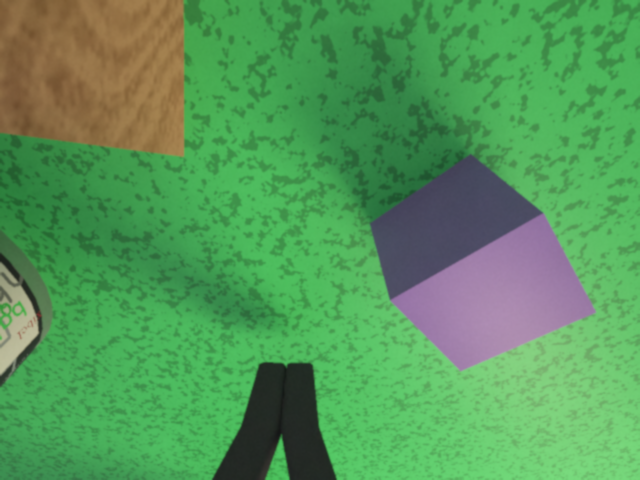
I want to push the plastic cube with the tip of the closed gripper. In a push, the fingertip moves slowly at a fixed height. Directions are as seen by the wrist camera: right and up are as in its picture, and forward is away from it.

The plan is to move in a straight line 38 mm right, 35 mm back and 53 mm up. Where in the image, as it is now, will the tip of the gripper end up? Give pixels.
[433, 204]

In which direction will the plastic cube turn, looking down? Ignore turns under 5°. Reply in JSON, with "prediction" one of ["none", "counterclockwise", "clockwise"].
{"prediction": "clockwise"}

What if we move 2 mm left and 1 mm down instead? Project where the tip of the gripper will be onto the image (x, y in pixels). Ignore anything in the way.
[280, 373]

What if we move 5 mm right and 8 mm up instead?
[299, 349]

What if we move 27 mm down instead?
[286, 449]

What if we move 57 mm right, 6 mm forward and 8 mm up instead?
[446, 342]
